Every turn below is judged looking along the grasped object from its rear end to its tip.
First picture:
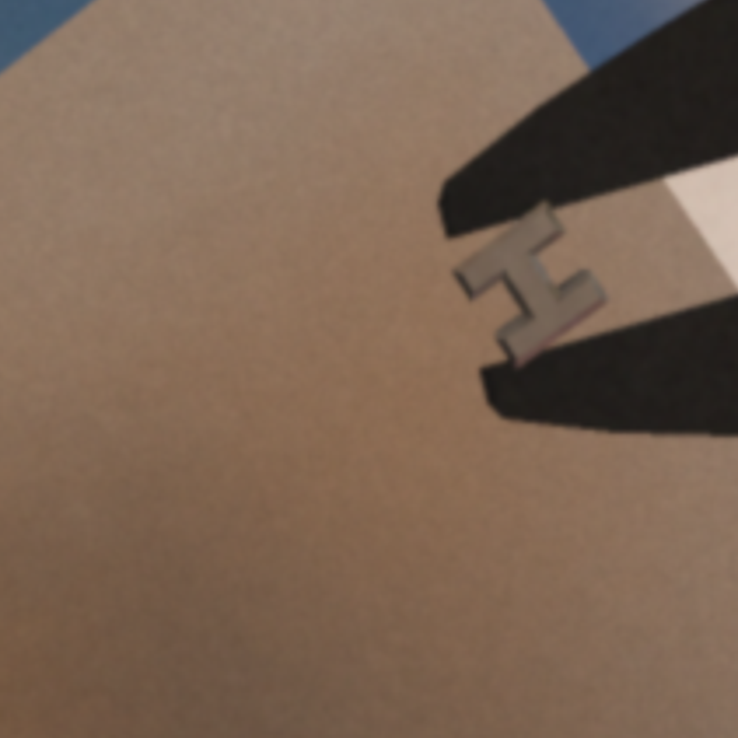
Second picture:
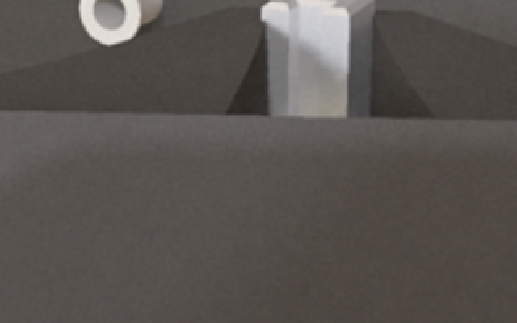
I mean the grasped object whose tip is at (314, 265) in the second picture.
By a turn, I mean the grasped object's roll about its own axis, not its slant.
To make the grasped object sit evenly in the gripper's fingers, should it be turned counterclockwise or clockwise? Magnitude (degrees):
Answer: Counterclockwise, 20 degrees

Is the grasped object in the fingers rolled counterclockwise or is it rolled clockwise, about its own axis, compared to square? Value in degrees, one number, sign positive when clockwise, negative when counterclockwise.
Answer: 20
